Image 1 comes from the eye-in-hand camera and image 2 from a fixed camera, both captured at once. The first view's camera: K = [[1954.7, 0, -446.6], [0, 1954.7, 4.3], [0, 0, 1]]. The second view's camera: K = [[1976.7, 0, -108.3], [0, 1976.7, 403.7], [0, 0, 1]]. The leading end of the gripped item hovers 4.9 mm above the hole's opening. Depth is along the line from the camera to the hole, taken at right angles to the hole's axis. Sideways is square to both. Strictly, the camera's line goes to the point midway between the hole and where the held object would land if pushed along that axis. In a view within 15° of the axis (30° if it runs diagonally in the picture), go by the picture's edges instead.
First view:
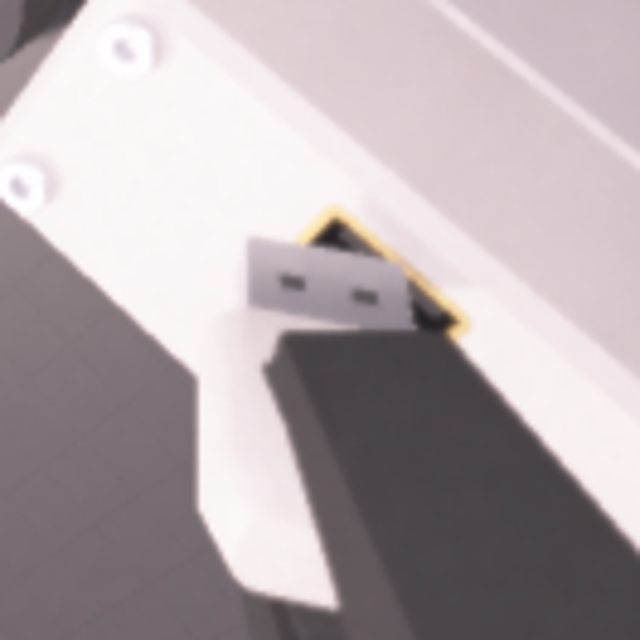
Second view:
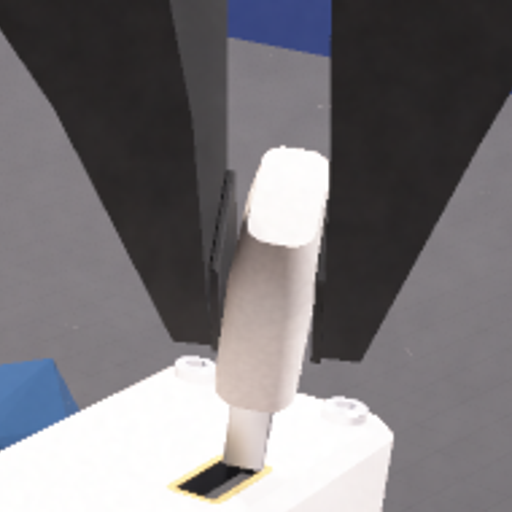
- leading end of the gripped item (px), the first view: (317, 269)
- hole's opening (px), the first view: (381, 283)
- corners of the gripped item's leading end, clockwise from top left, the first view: (245, 231), (404, 261), (390, 306), (233, 276)
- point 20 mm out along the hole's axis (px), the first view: (267, 409)
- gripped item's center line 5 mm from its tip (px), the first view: (321, 307)
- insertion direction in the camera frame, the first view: [0.69, -0.38, 0.62]
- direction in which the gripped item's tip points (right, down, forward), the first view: [0.27, -0.48, 0.83]
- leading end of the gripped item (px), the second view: (250, 427)
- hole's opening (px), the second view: (220, 478)
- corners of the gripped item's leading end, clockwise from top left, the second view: (239, 384), (279, 391), (262, 472), (220, 464)
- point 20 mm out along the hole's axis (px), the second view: (244, 301)
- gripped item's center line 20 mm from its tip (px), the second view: (272, 296)
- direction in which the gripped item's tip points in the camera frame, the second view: [0.03, 0.67, 0.74]
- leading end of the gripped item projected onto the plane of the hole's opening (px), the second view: (245, 469)
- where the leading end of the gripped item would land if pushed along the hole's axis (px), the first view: (344, 241)

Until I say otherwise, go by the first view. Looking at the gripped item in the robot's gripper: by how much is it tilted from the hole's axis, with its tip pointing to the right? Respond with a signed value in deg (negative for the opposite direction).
-25.0

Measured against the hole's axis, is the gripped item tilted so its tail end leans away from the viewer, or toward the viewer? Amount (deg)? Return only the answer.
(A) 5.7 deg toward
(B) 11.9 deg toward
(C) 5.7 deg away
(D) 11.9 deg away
B

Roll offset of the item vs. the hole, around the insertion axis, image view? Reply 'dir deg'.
ccw 20.8

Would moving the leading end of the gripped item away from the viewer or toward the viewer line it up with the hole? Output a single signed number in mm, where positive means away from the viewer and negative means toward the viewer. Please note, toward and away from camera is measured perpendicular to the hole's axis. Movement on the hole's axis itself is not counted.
1

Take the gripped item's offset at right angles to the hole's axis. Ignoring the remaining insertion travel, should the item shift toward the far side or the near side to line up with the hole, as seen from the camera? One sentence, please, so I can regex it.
It should shift toward the far side.

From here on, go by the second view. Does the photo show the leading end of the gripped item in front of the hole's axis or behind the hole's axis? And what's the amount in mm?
3 mm behind
